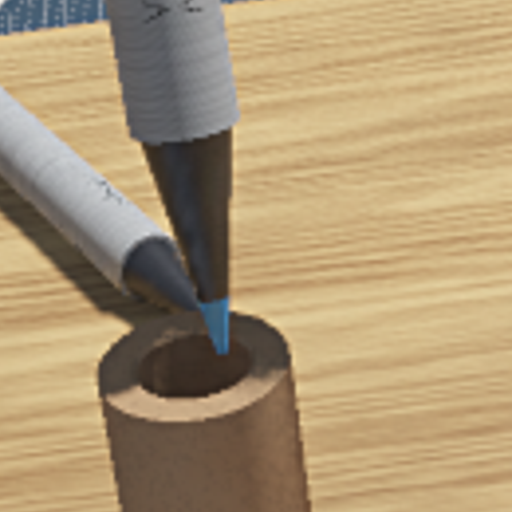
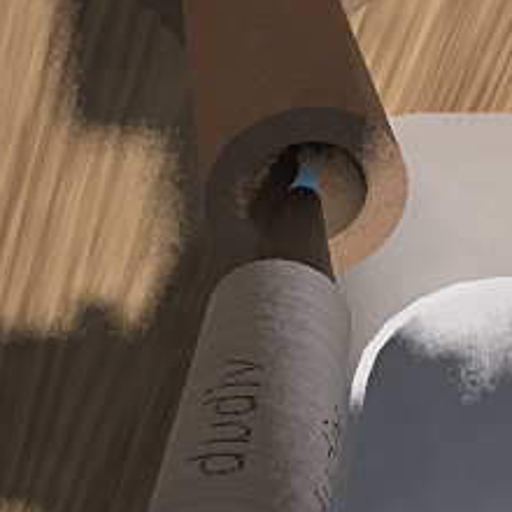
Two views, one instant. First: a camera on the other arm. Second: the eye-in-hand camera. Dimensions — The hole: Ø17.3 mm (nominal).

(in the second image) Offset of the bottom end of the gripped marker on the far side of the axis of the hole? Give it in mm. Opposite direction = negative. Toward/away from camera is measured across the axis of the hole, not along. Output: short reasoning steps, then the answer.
The second image: leading end at (308, 169), hole at (307, 197)
The first image: leading end at (222, 352), hole at (193, 363)
Let g be the gap along the axis, d the offset away from the second image's camera, and s the offset to the right in the second image
s ≈ 1.1 mm
In the second image it looks -3.6 mm out along the axis: 0.56 g + 0.83 d = -3.6
In the first image it looks 1.0 mm out along the axis: 0.84 g - 0.26 d - 0.48 s = 1.0
Solving: g = 0.4 mm, d = -4.6 mm
=> -4.6

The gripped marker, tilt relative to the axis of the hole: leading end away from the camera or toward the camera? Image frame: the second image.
away

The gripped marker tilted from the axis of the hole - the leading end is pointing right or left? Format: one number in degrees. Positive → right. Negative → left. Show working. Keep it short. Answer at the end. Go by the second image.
Leading end at (308, 169)
50 mm back along its center line: (262, 406)
If it were straight, that would be at (372, 423)
The difference has a component of 102.4 px left
At about 9.81 px/mm, that's 102.4 / 9.81 = 10.4 mm
Its tail end leans asin(10.4 / 50) = 12° that way, so its leading end points right
=> 12

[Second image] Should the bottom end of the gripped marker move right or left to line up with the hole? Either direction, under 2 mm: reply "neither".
neither
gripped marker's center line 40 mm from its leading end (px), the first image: (178, 92)
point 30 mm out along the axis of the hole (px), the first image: (165, 187)
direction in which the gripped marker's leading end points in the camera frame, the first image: [0.16, 0.95, 0.26]
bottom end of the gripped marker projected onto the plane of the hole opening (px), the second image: (308, 168)
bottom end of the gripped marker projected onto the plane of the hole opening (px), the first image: (223, 354)
